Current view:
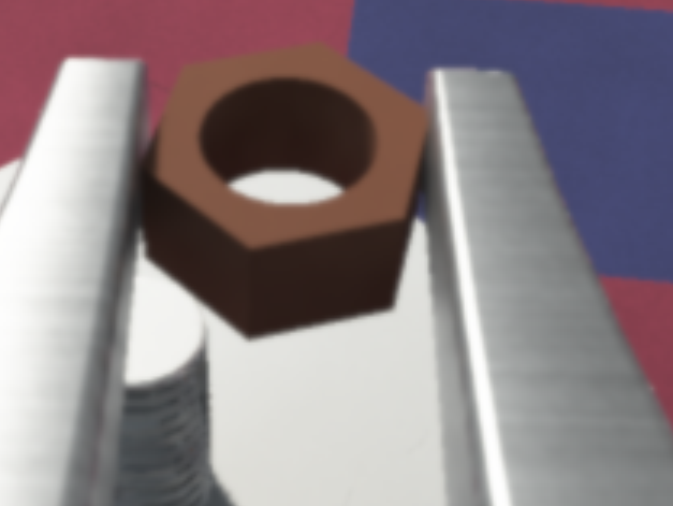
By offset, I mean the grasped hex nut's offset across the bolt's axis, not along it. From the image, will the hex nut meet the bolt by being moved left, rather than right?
Yes
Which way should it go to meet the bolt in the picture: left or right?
Left
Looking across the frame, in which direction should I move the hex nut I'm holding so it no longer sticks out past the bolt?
To the left.
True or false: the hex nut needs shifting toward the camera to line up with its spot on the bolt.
False
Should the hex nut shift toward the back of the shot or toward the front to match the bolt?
Toward the back
